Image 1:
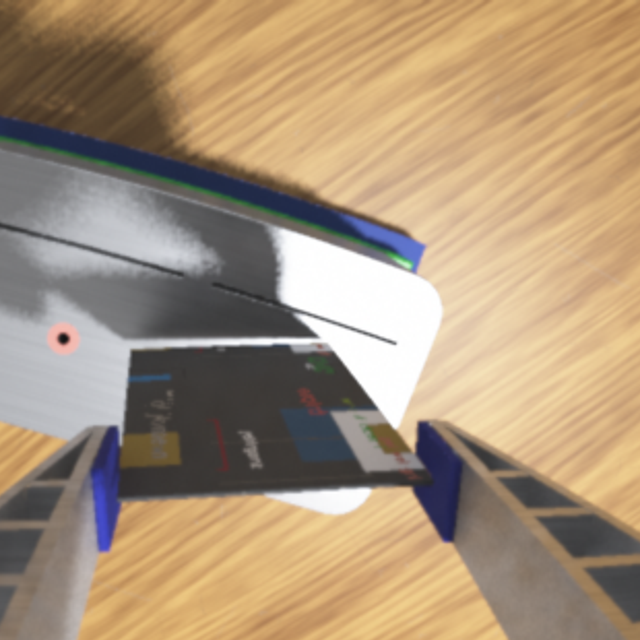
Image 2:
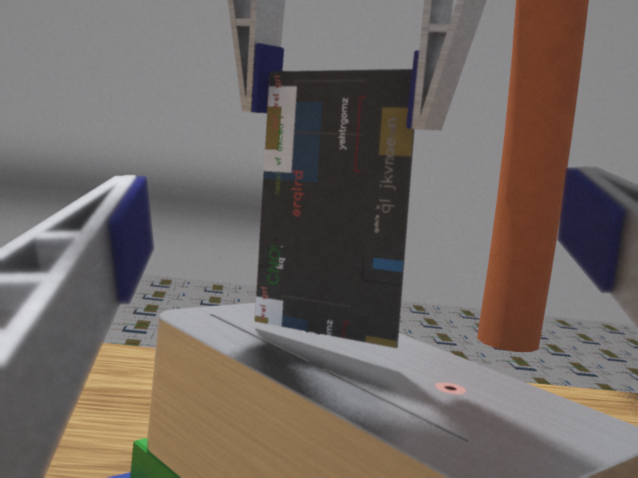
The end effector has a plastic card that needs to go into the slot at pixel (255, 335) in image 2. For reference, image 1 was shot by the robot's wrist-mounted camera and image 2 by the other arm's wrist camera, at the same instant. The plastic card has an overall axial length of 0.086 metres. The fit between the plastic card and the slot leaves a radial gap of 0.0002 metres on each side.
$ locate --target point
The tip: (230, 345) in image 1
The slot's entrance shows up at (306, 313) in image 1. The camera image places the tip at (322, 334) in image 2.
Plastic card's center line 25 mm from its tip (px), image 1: (240, 375)
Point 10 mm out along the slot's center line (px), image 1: (311, 321)
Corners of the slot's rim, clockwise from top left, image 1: (216, 282), (394, 341), (393, 345), (214, 287)
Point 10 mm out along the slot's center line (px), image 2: (258, 306)
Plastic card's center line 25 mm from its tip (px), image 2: (327, 259)
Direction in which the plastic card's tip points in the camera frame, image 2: [-0.07, 0.99, 0.08]
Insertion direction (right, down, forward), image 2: [-0.12, 0.98, 0.15]
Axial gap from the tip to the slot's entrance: 4.4 mm
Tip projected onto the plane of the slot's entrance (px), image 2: (320, 347)
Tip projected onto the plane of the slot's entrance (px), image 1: (230, 341)

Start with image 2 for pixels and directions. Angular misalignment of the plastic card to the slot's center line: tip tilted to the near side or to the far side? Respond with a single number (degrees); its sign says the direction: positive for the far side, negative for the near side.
-4.0

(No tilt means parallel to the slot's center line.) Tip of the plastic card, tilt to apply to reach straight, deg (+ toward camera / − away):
-4.0°

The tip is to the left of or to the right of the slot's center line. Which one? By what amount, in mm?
22.1 mm right

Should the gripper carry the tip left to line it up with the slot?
Yes

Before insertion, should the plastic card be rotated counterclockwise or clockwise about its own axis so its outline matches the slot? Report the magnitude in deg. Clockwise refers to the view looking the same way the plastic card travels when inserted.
18.3° clockwise

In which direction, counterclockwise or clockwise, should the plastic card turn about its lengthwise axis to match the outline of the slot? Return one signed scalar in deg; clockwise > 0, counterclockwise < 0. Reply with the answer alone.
18.3

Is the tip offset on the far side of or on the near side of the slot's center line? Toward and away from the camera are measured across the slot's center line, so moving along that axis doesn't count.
Near side

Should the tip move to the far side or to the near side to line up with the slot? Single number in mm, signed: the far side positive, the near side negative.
4.1

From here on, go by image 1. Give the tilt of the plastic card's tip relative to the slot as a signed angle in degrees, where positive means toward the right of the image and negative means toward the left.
-4.9°
